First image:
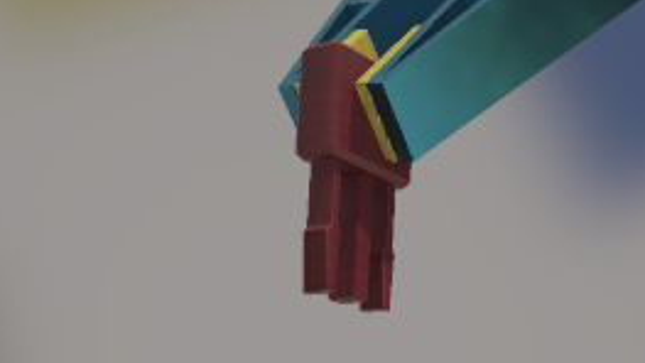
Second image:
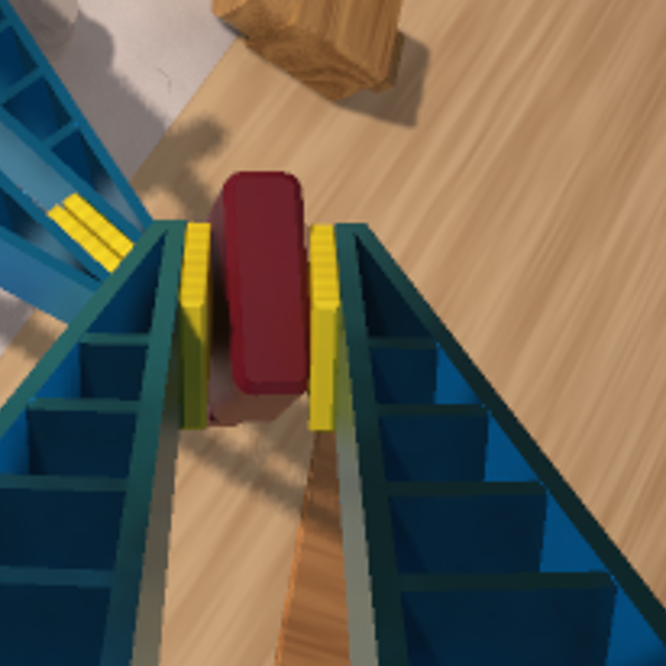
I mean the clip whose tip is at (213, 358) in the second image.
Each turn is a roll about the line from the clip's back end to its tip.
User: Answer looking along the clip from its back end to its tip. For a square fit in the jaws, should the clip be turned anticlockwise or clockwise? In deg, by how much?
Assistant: Clockwise, 4 deg
